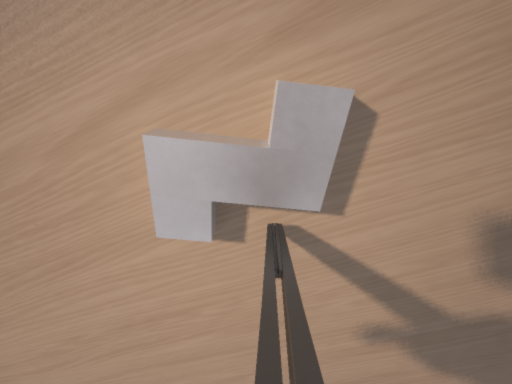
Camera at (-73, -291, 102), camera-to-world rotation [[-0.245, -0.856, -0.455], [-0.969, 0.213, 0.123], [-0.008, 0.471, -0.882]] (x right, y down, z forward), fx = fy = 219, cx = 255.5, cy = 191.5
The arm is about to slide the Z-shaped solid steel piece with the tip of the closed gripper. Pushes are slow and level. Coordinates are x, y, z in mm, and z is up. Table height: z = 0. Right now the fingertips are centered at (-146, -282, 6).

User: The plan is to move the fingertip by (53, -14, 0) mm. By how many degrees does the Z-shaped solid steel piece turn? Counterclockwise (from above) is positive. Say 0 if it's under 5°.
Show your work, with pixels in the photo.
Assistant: The push goes from (274, 227) to (280, 124).
In the photo, it goes mostly up.
The center of mass is at (239, 171).
The push's line passes right of the center of mass.
Pushing up, right of the center of mass, turns it counterclockwise.
Answer: 42

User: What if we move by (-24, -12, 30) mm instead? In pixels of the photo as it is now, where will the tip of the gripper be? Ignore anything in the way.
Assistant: (315, 302)

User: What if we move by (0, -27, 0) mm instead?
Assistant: (323, 217)

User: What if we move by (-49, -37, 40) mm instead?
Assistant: (379, 347)
